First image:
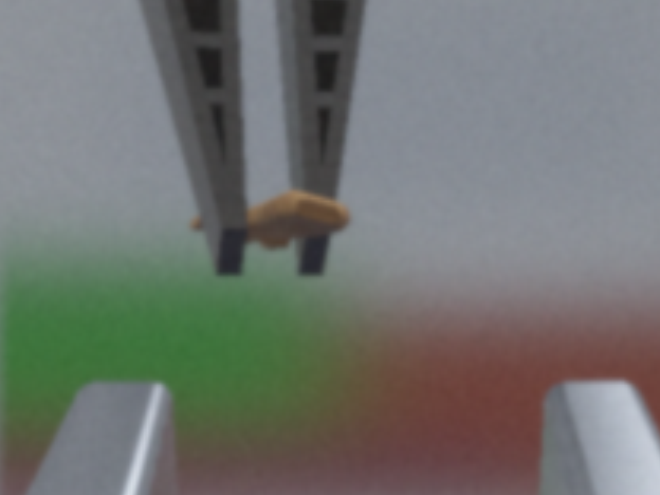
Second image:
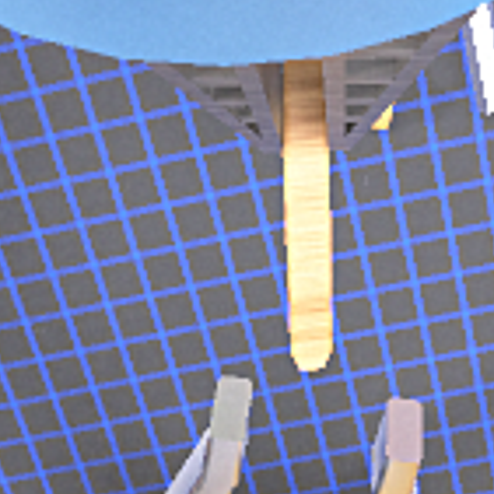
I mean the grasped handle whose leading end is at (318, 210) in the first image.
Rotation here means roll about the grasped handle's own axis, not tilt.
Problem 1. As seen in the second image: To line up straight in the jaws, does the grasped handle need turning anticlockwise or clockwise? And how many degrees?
Clockwise, 14°

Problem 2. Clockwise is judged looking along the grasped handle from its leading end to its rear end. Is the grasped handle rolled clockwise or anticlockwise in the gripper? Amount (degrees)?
Clockwise, 14°

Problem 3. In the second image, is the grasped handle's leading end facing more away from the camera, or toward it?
Away

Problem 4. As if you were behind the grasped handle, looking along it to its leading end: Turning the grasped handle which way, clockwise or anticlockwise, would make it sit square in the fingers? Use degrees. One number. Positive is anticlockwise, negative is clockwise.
-14
